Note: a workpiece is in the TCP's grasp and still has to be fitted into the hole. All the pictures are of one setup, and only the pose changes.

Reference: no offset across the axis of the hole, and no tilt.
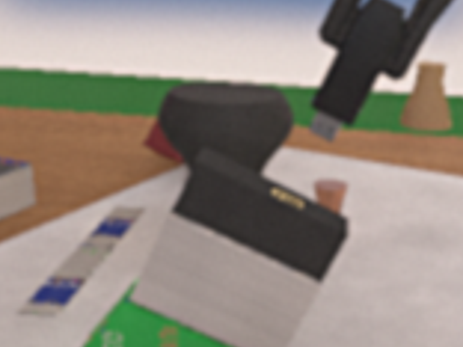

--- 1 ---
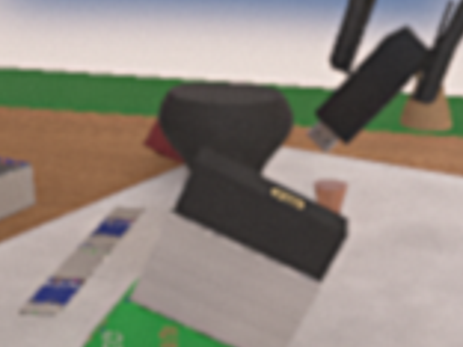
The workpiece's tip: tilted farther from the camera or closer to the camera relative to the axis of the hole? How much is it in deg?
farther, 6°
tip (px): [316, 143]
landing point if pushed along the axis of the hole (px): [288, 196]

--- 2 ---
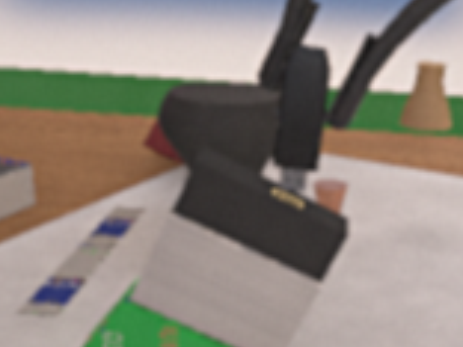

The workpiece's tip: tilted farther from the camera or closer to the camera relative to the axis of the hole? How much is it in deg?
closer, 4°
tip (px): [292, 190]
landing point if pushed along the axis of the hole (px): [288, 198]

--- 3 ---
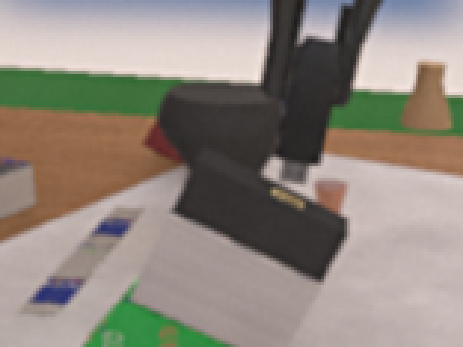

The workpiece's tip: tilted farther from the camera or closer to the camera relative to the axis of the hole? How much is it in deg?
0°
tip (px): [292, 182]
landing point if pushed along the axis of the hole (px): [284, 198]

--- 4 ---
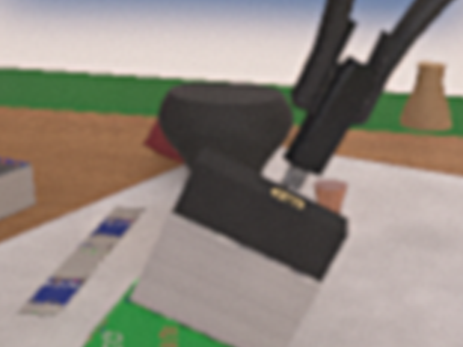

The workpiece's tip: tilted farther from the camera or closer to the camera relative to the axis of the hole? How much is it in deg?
closer, 4°
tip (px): [290, 186]
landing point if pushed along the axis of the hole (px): [285, 195]

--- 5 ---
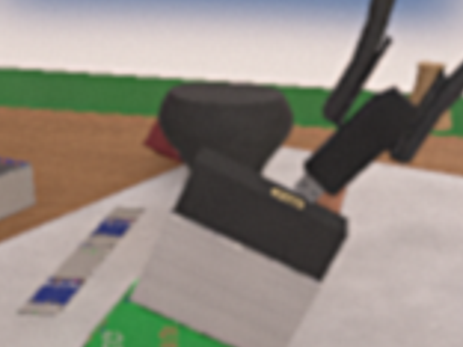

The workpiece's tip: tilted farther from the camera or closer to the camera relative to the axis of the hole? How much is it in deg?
farther, 6°
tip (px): [302, 194]
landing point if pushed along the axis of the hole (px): [296, 205]

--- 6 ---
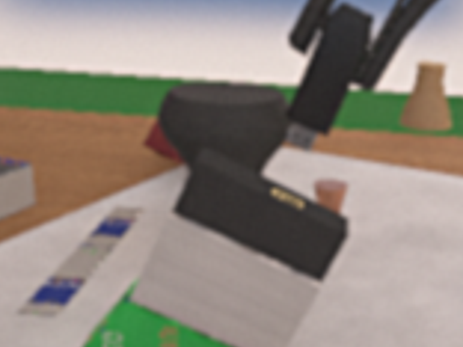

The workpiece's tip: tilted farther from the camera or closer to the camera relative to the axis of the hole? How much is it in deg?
0°
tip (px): [297, 146]
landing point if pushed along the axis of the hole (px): [274, 192]
